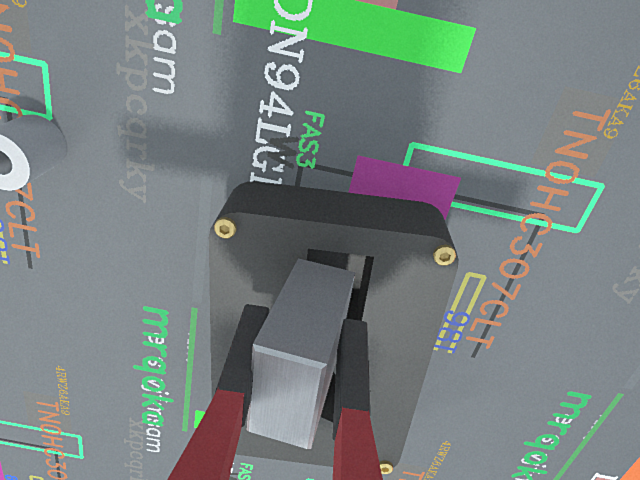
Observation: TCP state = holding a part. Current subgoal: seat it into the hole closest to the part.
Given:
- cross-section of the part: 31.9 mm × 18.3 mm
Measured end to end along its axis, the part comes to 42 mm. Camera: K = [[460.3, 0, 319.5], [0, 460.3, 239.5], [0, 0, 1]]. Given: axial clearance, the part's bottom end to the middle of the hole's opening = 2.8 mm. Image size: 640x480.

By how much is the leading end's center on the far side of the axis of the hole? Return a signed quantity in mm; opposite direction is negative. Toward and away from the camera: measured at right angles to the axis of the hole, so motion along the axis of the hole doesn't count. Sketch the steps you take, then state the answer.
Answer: Leading end at [320, 303], hole at [334, 296]
Gap along the axis ≈ 2.8 mm
Pushed straight in, it lands at [321, 298]
Its miss has a component of 2.9 px farther from the camera
Scale that way ≈ 2.43 px/mm
Offset = 2.9 / 2.43 = 1.2 mm
Final answer: 1.2
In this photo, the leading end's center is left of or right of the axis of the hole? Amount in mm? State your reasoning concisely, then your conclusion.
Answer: Leading end at [320, 303], hole at [334, 296]
Gap along the axis ≈ 2.8 mm
Pushed straight in, it lands at [321, 298]
Its miss has a component of 13.0 px left
Scale that way ≈ 3.01 px/mm
Offset = 13.0 / 3.01 = 4.3 mm
Final answer: Left, 4.3 mm
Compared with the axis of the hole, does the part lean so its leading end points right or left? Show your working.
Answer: Leading end at [320, 303]
30 mm back along its center line: [295, 368]
If it were straight, that would be at [313, 371]
The difference has a component of 18.0 px left
At about 3.68 px/mm, that's 18.0 / 3.68 = 4.9 mm
Its rear end leans asin(4.9 / 30) = 9° that way, so its leading end points right
Final answer: Right
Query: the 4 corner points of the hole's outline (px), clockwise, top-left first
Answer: [307, 248], [374, 256], [358, 340], [298, 332]
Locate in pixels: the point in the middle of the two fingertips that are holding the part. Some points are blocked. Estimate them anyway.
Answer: [304, 327]
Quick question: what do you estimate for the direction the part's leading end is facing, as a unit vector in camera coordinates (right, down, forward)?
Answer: [0.23, -0.47, 0.85]
